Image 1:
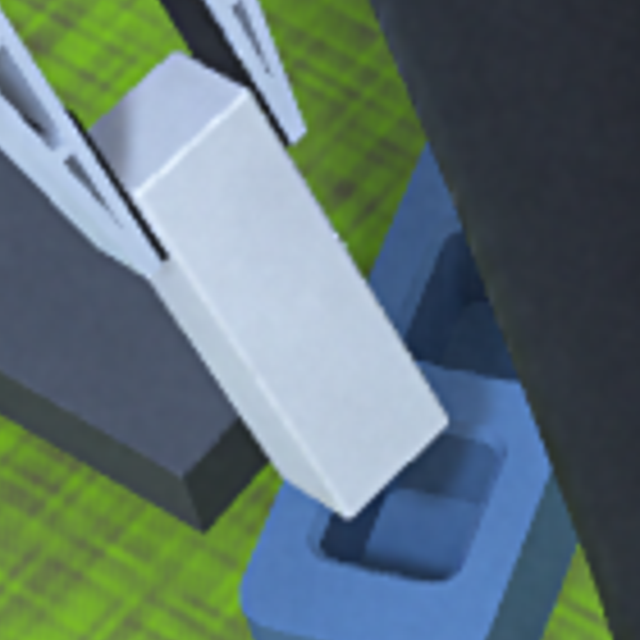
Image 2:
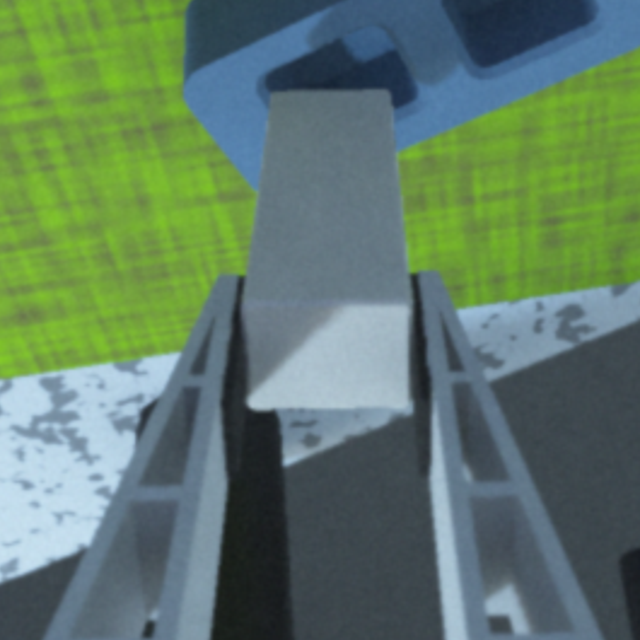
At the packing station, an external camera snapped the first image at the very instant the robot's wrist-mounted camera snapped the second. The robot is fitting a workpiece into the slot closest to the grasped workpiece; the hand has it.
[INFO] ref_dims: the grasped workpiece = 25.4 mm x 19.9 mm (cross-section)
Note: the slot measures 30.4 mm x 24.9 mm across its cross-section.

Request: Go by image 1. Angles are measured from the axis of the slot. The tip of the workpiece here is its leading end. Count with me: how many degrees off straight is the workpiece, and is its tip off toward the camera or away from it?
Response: 11 degrees, toward the camera.
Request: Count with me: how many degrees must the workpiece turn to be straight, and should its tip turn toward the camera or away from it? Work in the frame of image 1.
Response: 11 degrees, away from the camera.
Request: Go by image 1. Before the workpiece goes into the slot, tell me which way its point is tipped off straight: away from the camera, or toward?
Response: Toward
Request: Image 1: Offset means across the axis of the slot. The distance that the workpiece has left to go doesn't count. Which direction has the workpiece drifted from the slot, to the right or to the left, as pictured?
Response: It has drifted to the left.
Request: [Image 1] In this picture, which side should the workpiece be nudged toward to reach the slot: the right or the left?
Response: It should be nudged toward the right.
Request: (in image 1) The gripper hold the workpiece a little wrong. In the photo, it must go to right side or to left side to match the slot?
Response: Right side
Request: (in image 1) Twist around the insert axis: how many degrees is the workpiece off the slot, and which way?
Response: 27°, clockwise
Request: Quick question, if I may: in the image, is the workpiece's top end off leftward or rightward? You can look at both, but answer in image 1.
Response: It is off 12° leftward.
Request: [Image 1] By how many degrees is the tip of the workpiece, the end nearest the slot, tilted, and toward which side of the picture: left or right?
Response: 12° to the right
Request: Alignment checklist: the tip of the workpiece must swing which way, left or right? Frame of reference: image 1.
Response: left
